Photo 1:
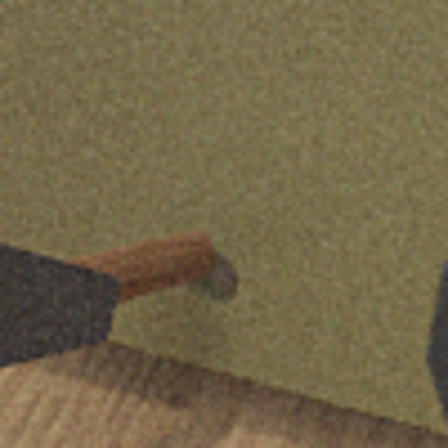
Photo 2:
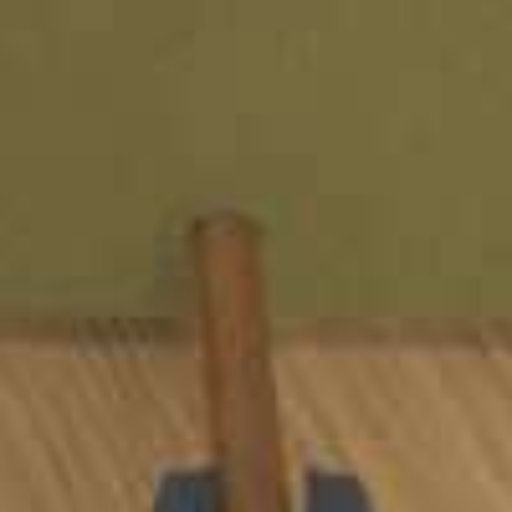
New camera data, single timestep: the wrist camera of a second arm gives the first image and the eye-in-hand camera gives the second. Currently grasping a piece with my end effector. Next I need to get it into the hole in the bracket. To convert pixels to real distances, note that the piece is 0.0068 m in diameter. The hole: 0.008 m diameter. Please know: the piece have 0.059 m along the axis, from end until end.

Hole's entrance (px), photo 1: (212, 278)
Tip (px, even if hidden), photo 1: (195, 254)
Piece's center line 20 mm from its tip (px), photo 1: (126, 273)
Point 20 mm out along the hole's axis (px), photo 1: (132, 309)
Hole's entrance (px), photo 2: (224, 236)
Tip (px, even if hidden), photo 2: (224, 240)
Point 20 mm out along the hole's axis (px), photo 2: (219, 367)
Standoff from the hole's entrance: 6 mm
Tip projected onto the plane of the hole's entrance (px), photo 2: (226, 205)
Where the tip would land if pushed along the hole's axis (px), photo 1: (216, 246)
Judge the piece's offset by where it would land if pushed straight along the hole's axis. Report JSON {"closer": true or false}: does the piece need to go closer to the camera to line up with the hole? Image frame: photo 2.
{"closer": false}
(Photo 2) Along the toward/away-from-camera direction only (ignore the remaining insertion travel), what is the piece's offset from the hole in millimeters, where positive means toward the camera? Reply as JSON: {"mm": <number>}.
{"mm": 5}
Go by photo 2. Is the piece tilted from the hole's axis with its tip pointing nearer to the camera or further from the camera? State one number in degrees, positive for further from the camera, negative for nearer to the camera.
+6
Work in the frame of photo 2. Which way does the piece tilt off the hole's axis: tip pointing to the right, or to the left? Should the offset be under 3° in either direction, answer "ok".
Left
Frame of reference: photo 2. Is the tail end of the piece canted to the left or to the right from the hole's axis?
Right
